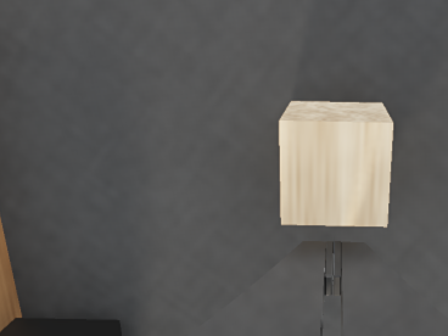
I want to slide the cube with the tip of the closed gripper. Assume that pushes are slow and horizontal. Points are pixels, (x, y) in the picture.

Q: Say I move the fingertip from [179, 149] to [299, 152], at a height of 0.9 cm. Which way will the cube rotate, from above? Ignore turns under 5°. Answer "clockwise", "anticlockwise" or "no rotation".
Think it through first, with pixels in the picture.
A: In the picture, it goes mostly right.
The center of mass is at [335, 159]. Projected to the push's height, it's at [335, 153].
The push's line passes through the center of mass.
Pushing right, through the center of mass, slides it with almost no turn.
Answer: no rotation
